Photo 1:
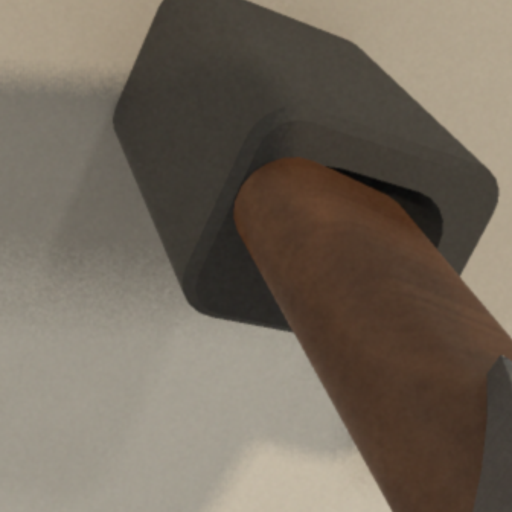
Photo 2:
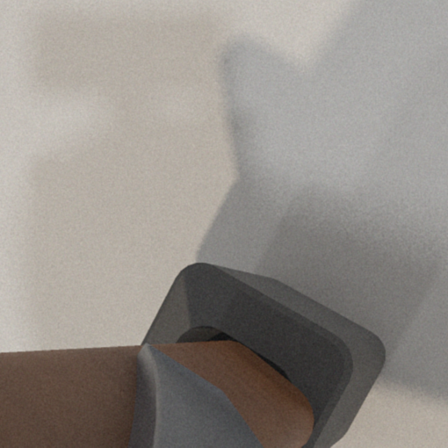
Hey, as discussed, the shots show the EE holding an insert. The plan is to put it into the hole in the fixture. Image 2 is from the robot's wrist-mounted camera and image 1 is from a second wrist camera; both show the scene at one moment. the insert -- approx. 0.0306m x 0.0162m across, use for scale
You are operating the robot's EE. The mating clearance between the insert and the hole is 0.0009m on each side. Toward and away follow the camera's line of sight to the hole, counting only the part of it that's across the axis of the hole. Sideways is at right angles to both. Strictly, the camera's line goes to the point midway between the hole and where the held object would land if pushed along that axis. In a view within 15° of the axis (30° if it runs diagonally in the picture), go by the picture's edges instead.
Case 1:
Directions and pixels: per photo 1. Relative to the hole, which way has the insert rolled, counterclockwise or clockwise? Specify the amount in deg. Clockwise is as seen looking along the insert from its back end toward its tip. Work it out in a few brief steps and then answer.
Across its tip, its midline runs from [296, 263] to [352, 179]
Matched to the hole, that would run from [302, 265] to [346, 176]
So it's rolled about 8° clockwise
So: 8 degrees clockwise

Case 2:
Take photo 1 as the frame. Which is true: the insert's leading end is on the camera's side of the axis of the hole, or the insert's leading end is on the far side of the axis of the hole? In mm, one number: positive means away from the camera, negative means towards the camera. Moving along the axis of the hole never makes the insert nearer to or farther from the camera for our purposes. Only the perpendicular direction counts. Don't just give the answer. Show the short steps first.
Photo 1: tip at [324, 221], hole at [357, 228]
Photo 2: tip at [252, 396], hole at [229, 379]
Let g be the gap along the axis, d the offset away from photo 1's camera, and s the offset to the right in photo 1
s ≈ -3.6 mm
In photo 1 it looks -3.9 mm out along the axis: 0.6 g + 0.8 d + 0.01 s = -3.9
In photo 2 it looks 4.7 mm across the axis (down is positive): -0.97 d + 0.23 s = 4.7
Solving: g = 1.2 mm, d = -5.7 mm
So: -5.7

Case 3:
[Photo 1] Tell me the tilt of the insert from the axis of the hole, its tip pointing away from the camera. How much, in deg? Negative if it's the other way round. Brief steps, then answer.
If it were straight, the insert would be seen about 35° from end-on
It's seen about 35° from end-on
Its back end leans 35 - 35 = 0°
So: 0
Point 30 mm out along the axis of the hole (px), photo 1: [435, 332]
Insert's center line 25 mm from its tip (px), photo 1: [384, 308]
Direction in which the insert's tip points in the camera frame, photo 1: [-0.44, -0.43, 0.79]
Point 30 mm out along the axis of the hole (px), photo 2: [183, 389]
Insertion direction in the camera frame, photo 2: [0.44, 0.14, 0.89]
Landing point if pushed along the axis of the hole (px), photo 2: [253, 395]
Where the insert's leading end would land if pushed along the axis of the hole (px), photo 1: [321, 218]
